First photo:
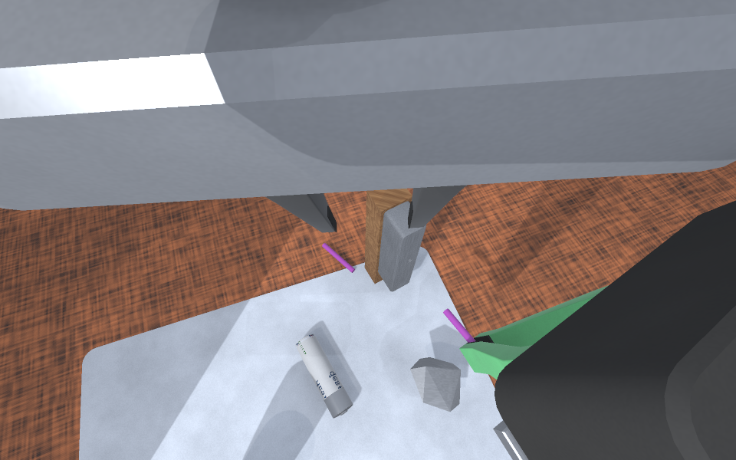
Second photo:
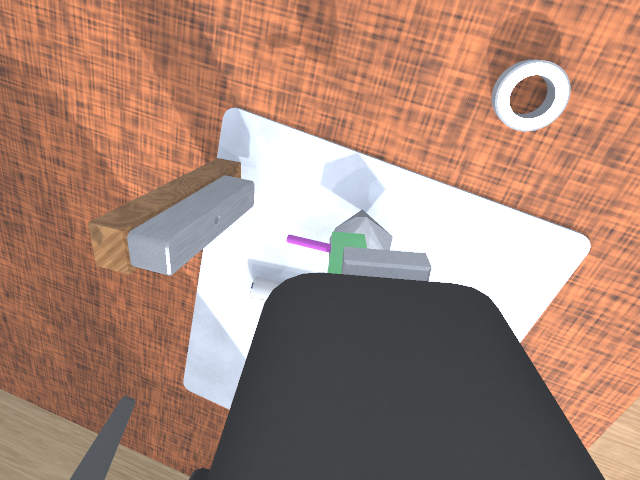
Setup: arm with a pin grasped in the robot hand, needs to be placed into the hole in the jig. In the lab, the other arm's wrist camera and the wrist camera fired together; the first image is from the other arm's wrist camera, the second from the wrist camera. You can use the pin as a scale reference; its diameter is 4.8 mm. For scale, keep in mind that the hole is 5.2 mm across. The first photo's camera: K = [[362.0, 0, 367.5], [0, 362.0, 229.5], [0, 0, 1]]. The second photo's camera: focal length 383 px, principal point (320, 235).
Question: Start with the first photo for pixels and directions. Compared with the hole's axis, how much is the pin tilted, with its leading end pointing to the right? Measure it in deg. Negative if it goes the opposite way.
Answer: -5
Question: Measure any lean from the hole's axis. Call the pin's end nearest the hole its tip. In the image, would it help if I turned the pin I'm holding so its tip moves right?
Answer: Yes
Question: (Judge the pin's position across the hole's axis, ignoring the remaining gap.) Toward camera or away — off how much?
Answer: 2.7 mm toward the camera.
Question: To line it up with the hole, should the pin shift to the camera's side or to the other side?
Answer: the other side
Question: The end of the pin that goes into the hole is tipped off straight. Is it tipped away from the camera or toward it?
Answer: away
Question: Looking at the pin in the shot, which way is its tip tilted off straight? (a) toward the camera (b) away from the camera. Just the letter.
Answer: b
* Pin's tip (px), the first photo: (445, 310)
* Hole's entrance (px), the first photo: (409, 260)
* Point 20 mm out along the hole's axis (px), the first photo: (424, 282)
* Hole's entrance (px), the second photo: (217, 219)
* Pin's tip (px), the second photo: (288, 238)
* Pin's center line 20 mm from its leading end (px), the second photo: (321, 246)
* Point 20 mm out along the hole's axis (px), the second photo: (248, 226)
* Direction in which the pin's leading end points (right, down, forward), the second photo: [-0.92, -0.21, 0.32]
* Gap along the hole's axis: 45.5 mm
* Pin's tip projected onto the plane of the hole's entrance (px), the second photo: (214, 221)
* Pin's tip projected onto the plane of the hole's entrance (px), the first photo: (409, 259)
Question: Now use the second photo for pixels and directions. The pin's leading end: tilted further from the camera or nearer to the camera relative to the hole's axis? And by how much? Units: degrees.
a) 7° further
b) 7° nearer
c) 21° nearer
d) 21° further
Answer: a
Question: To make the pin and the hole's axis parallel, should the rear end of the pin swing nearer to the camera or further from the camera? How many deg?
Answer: Further, 7°
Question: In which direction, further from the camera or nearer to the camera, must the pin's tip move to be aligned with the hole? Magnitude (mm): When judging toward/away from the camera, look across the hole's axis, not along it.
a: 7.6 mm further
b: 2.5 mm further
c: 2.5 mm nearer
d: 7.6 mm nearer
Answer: b
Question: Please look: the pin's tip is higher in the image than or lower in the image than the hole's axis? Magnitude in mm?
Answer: Lower, 1.4 mm
